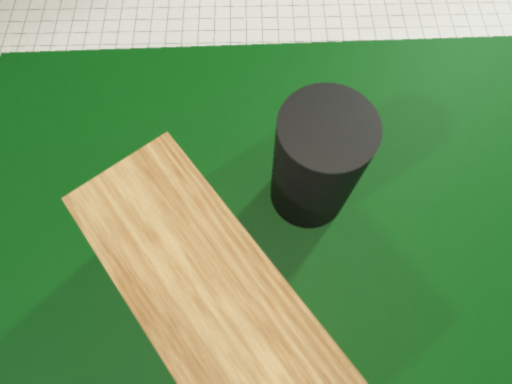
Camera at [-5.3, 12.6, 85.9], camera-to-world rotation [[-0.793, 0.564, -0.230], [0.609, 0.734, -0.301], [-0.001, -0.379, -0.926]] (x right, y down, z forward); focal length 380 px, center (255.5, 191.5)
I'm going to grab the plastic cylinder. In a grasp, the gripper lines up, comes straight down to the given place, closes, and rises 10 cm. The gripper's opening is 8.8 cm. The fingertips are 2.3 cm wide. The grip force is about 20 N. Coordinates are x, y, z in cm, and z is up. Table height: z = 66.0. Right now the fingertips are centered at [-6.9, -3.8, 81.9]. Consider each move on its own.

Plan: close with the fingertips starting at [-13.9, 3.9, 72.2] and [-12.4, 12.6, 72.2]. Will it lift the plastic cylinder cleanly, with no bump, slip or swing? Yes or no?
Yes

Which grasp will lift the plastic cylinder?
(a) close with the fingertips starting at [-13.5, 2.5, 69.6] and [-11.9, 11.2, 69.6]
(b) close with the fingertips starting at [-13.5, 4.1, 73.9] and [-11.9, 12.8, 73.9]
(a)

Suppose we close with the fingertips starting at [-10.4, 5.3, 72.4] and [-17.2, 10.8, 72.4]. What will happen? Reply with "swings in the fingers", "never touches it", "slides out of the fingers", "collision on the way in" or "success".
success

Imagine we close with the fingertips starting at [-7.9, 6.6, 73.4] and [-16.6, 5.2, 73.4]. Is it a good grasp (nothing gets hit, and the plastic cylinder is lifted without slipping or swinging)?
No.

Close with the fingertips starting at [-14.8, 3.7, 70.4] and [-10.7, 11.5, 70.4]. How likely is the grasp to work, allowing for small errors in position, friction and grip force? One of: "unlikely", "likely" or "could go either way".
likely

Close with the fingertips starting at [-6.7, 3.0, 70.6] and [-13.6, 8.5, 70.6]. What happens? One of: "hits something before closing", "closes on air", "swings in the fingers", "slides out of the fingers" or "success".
hits something before closing

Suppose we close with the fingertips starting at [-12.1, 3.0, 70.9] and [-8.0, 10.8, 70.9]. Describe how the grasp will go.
A finger hits the block on the way in.

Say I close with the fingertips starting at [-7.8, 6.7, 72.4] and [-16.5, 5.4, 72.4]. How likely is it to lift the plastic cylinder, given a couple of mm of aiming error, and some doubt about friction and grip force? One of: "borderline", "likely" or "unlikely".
borderline
